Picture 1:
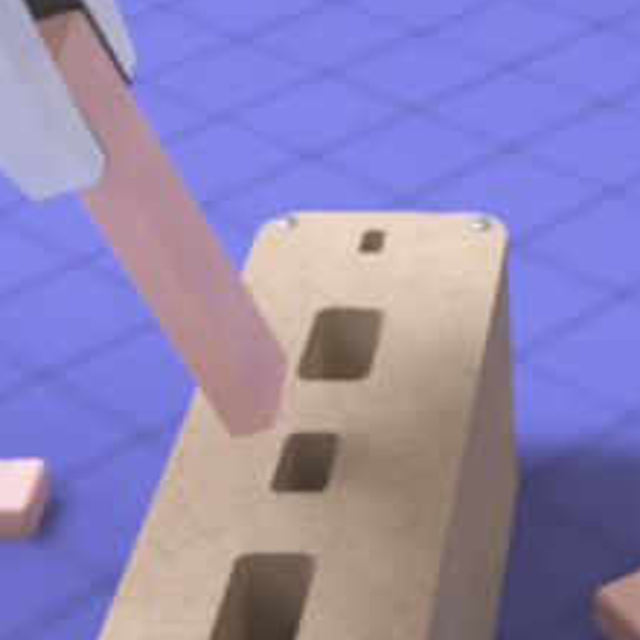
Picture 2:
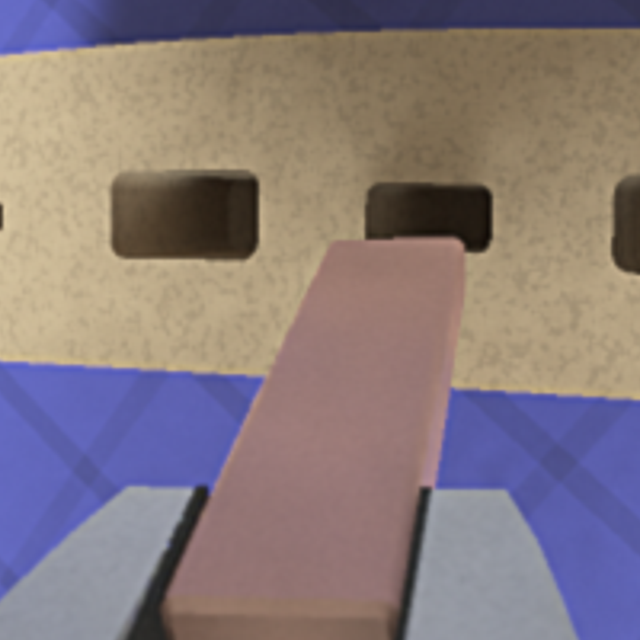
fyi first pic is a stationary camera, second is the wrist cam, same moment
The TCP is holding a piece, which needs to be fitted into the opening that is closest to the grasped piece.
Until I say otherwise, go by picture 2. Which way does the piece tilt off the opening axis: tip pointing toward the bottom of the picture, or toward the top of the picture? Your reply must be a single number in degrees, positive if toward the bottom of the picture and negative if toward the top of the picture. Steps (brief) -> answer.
Tip at (397, 268)
50 mm back along its center line: (338, 457)
If it were straight, that would be at (224, 290)
The difference has a component of 175.1 px toward the bottom of the picture
At about 10.7 px/mm, that's 175.1 / 10.7 = 16.4 mm
Its rear end leans asin(16.4 / 50) = 19° that way, so its tip points toward the top of the picture
Answer: -19
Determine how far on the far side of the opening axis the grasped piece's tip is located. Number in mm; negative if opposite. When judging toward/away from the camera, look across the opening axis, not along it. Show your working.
Picture 2: tip at (397, 268), opening at (427, 217)
Picture 1: tip at (261, 399), opening at (306, 462)
Let g be the gap along the axis, d the offset away from picture 2's camera, and s the offset downward in picture 2
s ≈ 6.8 mm
In picture 2 it looks 3.9 mm out along the axis: 0.3 g + 0.95 d - 0.06 s = 3.9
In picture 1 it looks 11.4 mm out along the axis: 0.84 g + 0.54 d + 0.08 s = 11.4
Solving: g = 12.6 mm, d = 0.6 mm
Answer: 0.6
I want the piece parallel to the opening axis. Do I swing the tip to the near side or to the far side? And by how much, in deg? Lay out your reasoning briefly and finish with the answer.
Tip at (397, 268)
50 mm back along its center line: (338, 457)
If it were straight, that would be at (224, 290)
The difference has a component of 87.2 px to the near side
At about 9.71 px/mm, that's 87.2 / 9.71 = 9.0 mm
Its rear end leans asin(9.0 / 50) = 10° that way, so its tip points to the far side
Answer: near side, 10°
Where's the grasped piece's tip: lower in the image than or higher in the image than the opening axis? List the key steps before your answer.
Tip at (397, 268), opening at (427, 217)
Gap along the axis ≈ 12.5 mm
Pushed straight in, it lands at (425, 265)
Its miss has a component of 47.9 px toward the bottom of the picture
Scale that way ≈ 7.04 px/mm
Offset = 47.9 / 7.04 = 6.8 mm
Answer: lower
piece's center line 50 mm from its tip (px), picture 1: (129, 185)
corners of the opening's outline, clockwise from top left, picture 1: (287, 431), (342, 432), (325, 493), (268, 492)
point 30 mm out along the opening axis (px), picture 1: (293, 311)
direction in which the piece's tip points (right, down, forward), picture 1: [0.35, 0.77, 0.54]
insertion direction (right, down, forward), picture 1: [0.03, 0.91, 0.41]
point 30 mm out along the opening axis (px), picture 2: (351, 216)
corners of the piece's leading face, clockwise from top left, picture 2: (335, 244), (457, 243), (459, 293), (338, 294)
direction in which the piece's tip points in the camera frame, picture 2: [0.00, -0.47, 0.88]
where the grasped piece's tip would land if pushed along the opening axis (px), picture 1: (267, 460)
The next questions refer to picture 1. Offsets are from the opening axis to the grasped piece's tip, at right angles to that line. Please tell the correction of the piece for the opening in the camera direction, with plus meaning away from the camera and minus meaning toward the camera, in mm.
-1.7 mm
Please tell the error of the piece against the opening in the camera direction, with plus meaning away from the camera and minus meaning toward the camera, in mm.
+1.7 mm
